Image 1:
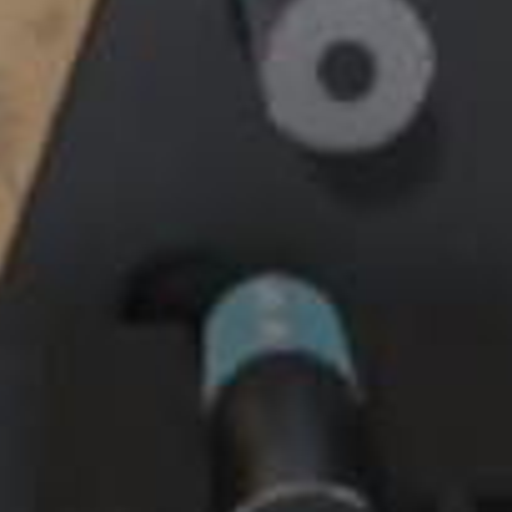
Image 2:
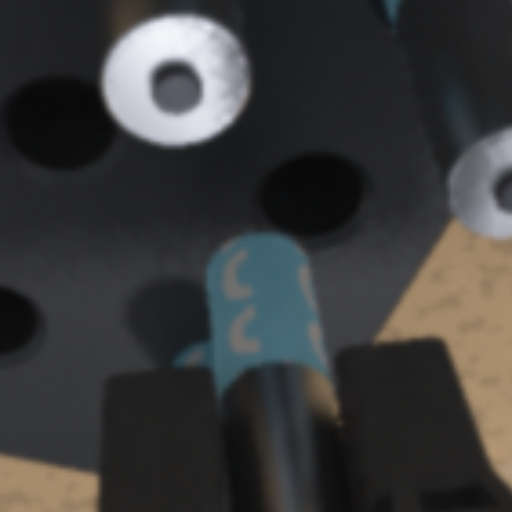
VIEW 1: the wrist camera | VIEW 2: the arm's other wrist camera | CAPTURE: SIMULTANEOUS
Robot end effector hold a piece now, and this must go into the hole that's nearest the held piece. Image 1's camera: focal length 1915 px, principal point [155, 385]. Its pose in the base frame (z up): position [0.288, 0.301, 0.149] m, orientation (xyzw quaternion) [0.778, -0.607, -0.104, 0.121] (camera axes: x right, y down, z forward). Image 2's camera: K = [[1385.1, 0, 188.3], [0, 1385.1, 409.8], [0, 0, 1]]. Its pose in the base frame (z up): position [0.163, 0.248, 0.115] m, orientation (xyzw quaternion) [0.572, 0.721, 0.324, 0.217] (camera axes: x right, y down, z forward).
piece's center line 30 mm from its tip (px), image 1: [293, 483]

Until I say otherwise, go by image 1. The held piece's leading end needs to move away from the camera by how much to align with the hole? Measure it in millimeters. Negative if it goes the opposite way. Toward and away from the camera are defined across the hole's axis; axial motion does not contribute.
+0.9

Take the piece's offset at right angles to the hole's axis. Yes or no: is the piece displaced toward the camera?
Yes
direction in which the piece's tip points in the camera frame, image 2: [-0.06, -0.72, 0.70]
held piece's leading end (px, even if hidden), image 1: [273, 341]
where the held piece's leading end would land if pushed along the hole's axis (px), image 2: [249, 215]
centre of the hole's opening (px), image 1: [186, 325]
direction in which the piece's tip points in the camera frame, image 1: [0.01, -0.31, 0.95]
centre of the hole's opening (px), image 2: [313, 203]
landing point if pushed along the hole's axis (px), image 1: [268, 308]
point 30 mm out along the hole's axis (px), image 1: [186, 453]

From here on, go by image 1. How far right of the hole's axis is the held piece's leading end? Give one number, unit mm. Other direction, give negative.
+6.8

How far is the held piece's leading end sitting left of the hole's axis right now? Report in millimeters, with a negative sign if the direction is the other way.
-6.8
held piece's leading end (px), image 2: [257, 271]
